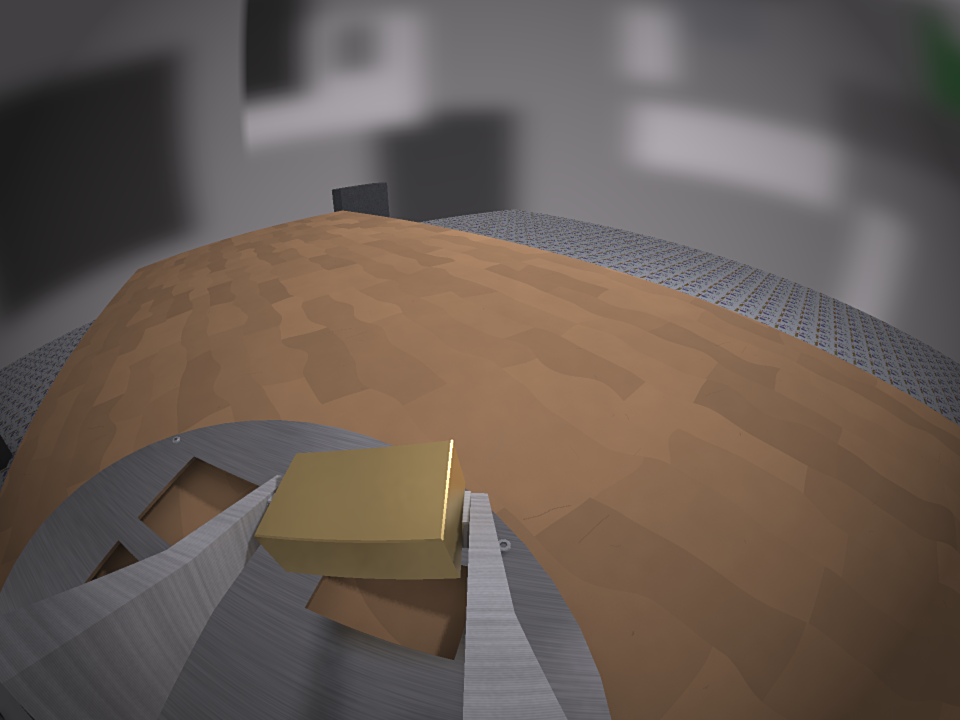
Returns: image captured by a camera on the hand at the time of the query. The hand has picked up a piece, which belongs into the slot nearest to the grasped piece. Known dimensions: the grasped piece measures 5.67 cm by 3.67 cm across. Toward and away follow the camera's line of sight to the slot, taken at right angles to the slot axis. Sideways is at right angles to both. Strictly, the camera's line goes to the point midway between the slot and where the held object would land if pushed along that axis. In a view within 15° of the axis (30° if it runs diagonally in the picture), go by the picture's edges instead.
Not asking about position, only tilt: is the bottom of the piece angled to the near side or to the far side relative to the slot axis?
Near side
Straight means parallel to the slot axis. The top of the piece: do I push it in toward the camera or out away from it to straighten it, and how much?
In toward the camera, 6 degrees
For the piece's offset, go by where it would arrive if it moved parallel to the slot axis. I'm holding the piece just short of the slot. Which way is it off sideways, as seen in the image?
Right.
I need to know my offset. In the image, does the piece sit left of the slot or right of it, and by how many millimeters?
Right of it, 3.8 mm
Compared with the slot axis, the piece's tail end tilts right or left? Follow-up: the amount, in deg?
Left, 7°
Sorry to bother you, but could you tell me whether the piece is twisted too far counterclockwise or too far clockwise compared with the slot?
Counterclockwise
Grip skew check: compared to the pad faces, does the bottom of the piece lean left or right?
Right
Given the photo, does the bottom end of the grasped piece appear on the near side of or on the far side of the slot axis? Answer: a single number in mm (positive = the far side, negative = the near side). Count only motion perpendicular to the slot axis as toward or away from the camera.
7.0
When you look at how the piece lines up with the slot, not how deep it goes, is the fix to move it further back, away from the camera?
No
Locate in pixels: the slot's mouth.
(392, 592)
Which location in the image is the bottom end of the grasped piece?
(376, 530)
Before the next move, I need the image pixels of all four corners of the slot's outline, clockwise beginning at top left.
(346, 533), (481, 569), (454, 660), (304, 607)
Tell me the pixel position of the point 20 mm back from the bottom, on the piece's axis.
(352, 489)
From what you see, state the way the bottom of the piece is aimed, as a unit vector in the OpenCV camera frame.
[0.17, 0.86, 0.47]
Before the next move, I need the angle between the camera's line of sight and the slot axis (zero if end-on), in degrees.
27°
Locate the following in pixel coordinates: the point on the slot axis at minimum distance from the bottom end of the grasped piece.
(372, 551)
